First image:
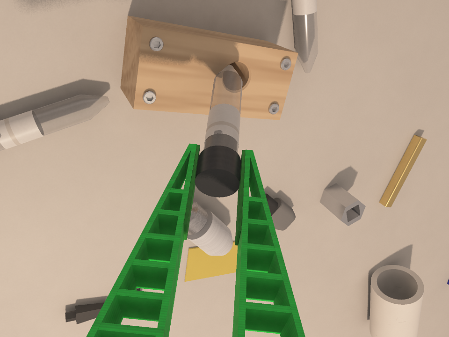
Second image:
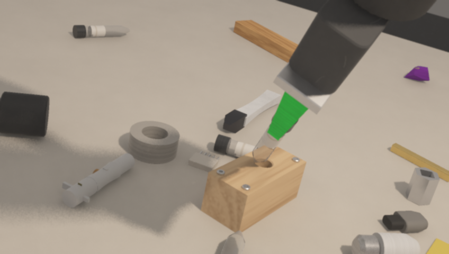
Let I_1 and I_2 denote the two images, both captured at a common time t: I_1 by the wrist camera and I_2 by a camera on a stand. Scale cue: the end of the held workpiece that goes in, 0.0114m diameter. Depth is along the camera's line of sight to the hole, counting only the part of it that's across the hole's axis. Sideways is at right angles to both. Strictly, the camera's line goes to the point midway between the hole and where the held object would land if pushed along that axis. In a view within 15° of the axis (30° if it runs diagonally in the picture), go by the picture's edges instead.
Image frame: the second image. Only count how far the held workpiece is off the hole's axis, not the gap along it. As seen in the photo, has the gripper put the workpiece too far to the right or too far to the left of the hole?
It has put it too far to the left.
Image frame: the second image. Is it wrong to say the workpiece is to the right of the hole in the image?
Yes
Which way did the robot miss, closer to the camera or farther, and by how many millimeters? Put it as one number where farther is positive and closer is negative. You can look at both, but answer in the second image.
-2.3 mm
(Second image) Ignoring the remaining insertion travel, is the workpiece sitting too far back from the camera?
No.
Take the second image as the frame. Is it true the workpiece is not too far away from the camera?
Yes
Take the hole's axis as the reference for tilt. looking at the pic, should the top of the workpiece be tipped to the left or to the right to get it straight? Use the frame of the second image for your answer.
left
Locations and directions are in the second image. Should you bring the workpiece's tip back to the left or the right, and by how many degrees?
The right, 11°
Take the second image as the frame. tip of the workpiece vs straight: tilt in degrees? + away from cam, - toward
+31°
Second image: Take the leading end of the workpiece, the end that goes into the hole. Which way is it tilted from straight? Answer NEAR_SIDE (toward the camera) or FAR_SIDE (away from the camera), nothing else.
FAR_SIDE
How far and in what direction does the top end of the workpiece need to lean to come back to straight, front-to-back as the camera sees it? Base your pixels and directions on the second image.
31° away from the camera
